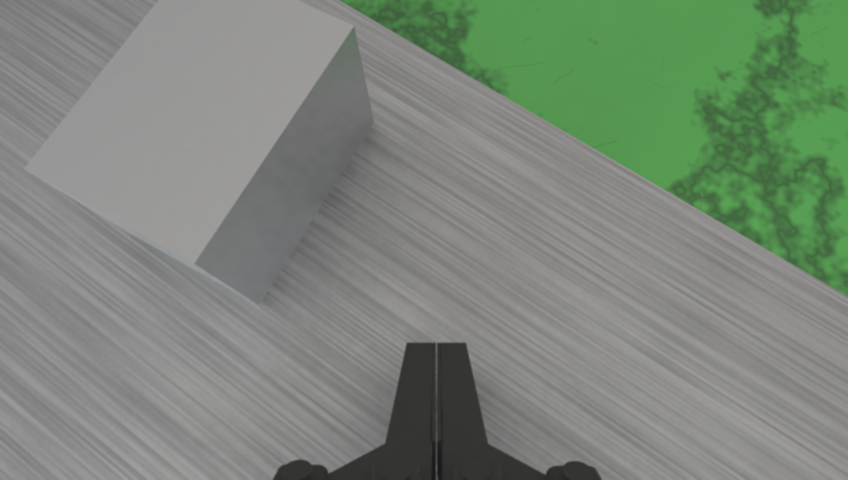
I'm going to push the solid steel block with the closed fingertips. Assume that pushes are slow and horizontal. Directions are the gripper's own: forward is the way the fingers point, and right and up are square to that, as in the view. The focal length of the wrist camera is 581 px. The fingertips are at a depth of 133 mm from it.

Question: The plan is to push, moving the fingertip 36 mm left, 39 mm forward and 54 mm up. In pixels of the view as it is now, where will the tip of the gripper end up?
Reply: (299, 115)

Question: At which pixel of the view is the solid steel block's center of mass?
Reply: (229, 141)

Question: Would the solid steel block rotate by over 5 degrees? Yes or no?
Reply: Yes
